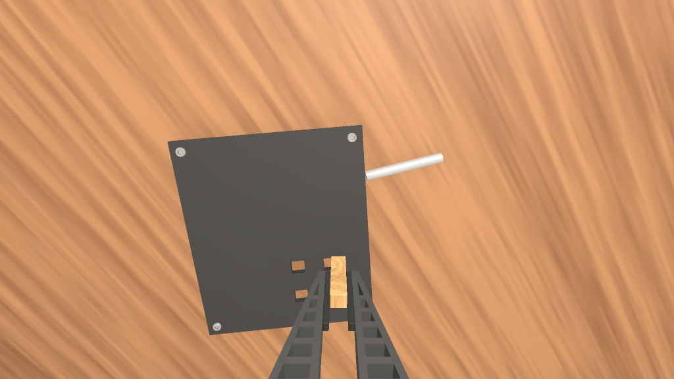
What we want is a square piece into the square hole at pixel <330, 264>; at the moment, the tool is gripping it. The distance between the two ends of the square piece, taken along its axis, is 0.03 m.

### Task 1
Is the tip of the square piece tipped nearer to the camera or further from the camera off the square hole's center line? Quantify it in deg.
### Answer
5° nearer

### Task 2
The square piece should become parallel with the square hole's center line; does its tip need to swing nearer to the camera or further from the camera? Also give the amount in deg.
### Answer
5° further
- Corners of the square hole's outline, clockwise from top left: (323, 258), (336, 257), (337, 269), (324, 271)

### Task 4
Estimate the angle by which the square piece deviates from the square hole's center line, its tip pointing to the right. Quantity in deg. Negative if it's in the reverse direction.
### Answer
3

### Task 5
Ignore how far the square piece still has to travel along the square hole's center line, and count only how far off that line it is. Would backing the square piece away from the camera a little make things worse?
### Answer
No

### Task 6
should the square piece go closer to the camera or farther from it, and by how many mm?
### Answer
farther from the camera, 5.8 mm
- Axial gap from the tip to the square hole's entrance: 9.2 mm
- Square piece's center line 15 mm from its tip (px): (338, 280)
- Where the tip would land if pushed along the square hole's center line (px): (337, 254)
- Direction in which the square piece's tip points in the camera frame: [0.00, -0.34, 0.94]
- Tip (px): (338, 262)
